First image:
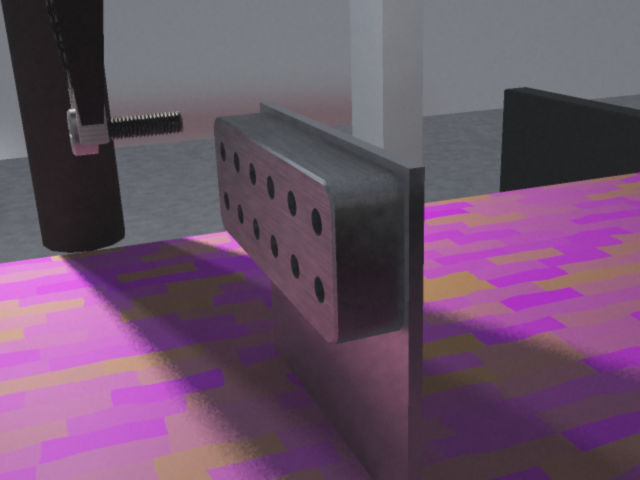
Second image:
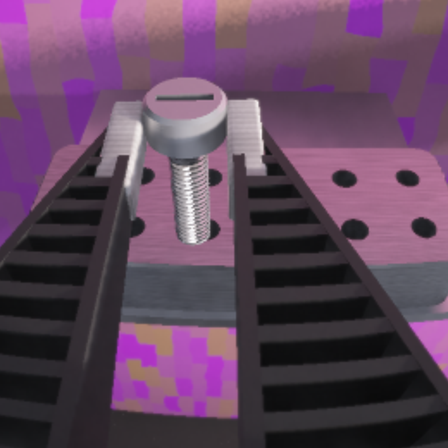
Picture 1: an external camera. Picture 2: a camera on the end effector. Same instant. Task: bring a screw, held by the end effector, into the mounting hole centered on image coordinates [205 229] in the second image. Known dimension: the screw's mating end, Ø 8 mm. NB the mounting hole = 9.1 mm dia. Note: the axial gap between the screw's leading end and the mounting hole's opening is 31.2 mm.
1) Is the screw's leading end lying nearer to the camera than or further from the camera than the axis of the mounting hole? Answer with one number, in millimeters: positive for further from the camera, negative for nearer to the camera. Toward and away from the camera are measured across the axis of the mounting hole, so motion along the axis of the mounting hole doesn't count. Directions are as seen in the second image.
-27.8
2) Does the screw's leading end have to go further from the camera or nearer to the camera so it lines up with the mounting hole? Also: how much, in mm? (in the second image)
27.8 mm further
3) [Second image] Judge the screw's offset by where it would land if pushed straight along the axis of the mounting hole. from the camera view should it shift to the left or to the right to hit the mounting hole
to the right
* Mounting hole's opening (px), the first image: (270, 187)
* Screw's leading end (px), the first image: (180, 121)
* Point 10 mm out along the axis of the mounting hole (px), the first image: (245, 191)
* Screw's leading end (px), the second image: (193, 232)
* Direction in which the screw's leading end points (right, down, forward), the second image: [0.03, 0.80, 0.60]
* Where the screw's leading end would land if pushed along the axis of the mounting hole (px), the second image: (198, 305)
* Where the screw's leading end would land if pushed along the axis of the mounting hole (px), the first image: (266, 113)
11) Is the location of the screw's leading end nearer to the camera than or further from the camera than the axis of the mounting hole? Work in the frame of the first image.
Nearer
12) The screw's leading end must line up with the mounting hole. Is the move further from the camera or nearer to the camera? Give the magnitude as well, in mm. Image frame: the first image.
6.6 mm further
